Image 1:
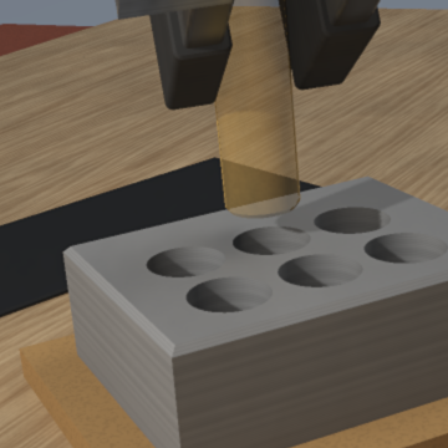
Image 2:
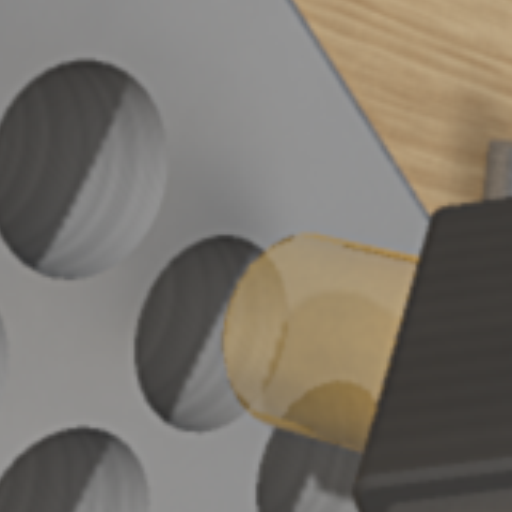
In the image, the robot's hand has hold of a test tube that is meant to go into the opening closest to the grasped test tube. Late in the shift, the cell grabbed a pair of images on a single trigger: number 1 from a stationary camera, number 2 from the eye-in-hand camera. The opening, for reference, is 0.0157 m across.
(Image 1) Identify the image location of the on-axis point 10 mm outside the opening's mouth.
(268, 193)

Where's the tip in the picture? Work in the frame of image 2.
(290, 328)

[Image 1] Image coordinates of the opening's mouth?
(271, 240)

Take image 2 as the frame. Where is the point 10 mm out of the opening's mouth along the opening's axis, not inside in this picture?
(307, 362)

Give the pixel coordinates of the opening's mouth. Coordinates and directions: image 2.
(214, 334)

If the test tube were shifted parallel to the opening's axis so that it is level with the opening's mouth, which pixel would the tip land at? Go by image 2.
(228, 310)

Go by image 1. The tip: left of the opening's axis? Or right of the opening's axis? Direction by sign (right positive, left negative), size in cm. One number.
-0.13

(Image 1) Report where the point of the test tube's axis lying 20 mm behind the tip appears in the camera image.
(254, 109)

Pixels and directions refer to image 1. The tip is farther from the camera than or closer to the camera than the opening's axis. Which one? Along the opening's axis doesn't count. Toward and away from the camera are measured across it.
farther

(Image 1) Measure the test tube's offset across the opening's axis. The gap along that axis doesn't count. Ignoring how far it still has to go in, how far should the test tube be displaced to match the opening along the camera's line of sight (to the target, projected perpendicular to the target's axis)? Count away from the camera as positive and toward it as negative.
-1.8 mm

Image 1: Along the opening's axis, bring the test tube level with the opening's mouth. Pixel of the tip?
(264, 237)

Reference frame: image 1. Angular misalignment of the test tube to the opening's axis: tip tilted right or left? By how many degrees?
2 deg right

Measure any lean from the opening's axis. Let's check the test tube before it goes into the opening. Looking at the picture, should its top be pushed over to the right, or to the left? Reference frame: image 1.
Right

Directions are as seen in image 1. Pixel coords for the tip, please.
(263, 206)

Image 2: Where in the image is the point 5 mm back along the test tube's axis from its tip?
(337, 340)

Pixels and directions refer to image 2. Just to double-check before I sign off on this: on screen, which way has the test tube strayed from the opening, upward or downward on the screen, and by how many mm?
Upward, 2.1 mm

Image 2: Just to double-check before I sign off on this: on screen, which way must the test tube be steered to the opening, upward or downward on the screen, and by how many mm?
Downward, 2.1 mm

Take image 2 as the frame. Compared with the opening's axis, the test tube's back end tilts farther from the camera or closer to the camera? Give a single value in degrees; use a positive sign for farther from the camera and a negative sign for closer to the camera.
-1
